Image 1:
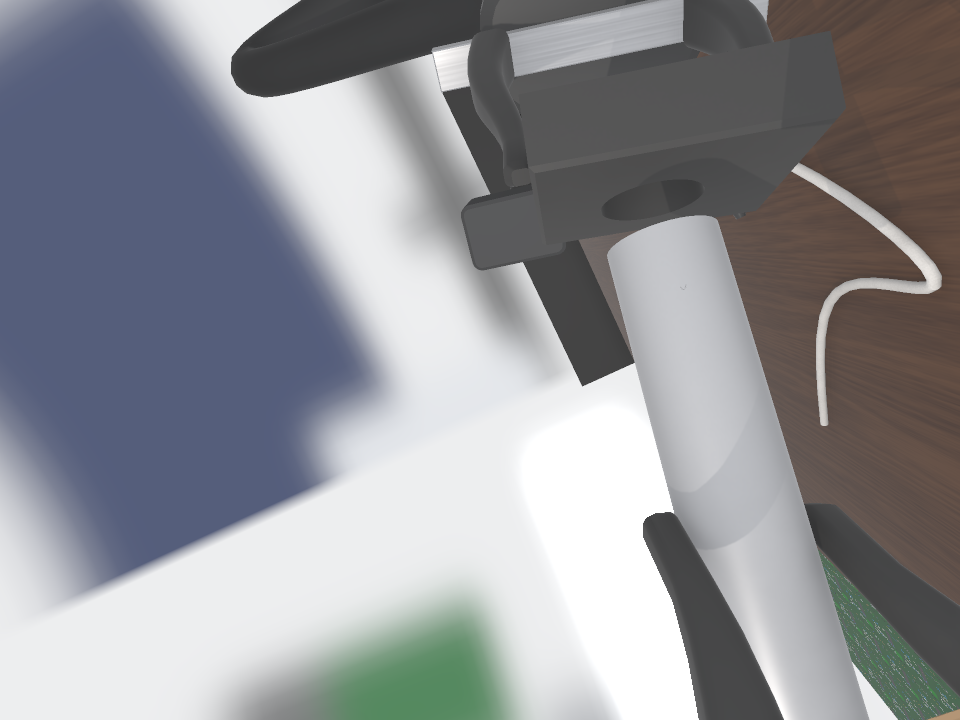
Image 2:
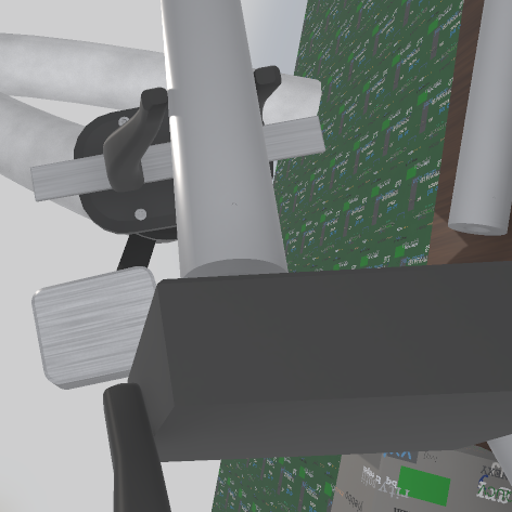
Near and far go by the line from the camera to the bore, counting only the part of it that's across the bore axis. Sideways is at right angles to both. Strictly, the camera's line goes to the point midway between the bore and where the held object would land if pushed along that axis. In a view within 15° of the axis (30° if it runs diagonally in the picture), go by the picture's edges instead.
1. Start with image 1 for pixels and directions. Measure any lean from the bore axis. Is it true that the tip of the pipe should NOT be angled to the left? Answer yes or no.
yes
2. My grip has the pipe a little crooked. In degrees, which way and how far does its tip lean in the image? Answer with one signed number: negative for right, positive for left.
6°
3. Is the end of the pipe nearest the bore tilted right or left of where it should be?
left
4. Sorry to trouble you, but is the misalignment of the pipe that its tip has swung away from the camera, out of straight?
Yes
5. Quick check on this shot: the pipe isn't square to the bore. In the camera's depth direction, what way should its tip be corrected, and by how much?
Toward the camera, 2°
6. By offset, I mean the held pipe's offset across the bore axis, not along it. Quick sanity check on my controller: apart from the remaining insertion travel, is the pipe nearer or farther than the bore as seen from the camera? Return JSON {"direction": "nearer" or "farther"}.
{"direction": "nearer"}
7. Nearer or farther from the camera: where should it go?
farther
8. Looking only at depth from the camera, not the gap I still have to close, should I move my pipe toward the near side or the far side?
Toward the far side.
